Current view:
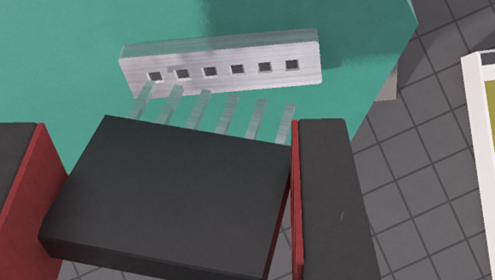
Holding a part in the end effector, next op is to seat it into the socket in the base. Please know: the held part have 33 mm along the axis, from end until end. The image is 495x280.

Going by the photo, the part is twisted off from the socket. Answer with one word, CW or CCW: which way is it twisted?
CW
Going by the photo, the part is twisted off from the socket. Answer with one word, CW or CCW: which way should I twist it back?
CCW
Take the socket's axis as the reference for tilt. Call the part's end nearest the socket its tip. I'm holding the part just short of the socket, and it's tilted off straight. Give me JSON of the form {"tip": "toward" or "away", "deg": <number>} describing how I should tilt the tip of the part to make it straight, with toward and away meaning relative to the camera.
{"tip": "away", "deg": 4}
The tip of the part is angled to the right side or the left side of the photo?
It is angled to the right side.
